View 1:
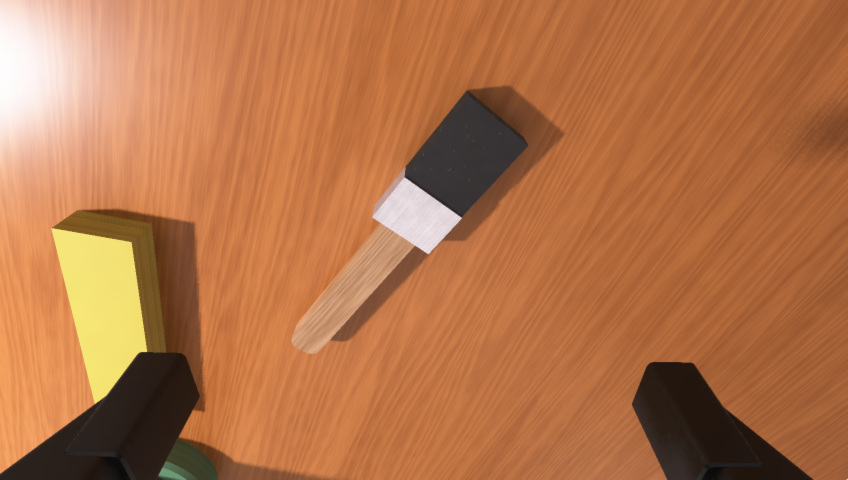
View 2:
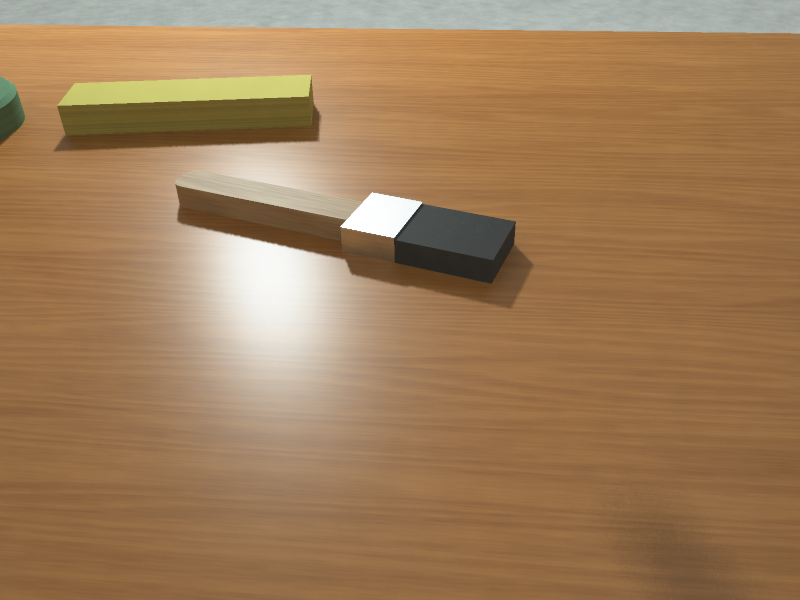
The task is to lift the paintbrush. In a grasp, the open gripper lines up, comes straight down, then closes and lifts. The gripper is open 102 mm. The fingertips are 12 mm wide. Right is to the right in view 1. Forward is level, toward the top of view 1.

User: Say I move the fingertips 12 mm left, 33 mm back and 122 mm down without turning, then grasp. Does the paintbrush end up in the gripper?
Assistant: Yes.
